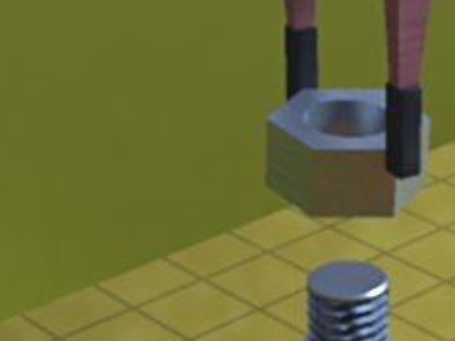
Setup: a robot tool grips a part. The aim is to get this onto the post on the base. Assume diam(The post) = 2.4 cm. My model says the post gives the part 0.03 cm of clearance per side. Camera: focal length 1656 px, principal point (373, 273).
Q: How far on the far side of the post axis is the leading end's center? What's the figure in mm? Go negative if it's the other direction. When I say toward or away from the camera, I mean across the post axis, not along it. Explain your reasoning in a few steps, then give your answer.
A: Leading end at (345, 185), post at (347, 277)
Gap along the axis ≈ 28.1 mm
Pushed straight on, it lands at (346, 275)
Its miss has a component of 2.2 px to the far side
Scale that way ≈ 1.65 px/mm
Offset = 2.2 / 1.65 = 1.3 mm
Answer: +1.3
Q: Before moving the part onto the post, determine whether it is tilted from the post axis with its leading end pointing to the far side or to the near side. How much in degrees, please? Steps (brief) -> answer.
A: If it were straight, the part would be seen about 65° from end-on
It's seen about 63° from end-on
Its upper end leans 65 - 63 = 2° to the near side, so its leading end points to the far side
Answer: 2° to the far side
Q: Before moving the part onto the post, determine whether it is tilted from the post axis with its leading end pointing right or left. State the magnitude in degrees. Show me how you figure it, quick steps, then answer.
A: Leading end at (345, 185)
20 mm back along its center line: (348, 119)
If it were straight, that would be at (345, 118)
The difference has a component of 3.3 px right
At about 3.7 px/mm, that's 3.3 / 3.7 = 0.9 mm
Its upper end leans asin(0.9 / 20) = 3° that way, so its leading end points left
Answer: 3° left
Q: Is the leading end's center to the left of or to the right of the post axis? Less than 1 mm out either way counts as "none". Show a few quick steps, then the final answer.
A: Leading end at (345, 185), post at (347, 277)
Gap along the axis ≈ 28.1 mm
Pushed straight on, it lands at (346, 275)
Its miss has a component of 1.5 px left
Scale that way ≈ 3.53 px/mm
Offset = 1.5 / 3.53 = 0.4 mm
Answer: none
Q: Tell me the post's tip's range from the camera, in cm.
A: 46.9 cm
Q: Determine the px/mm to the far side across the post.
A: 1.7
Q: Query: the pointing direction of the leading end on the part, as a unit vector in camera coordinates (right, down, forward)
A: [-0.05, 0.87, 0.50]
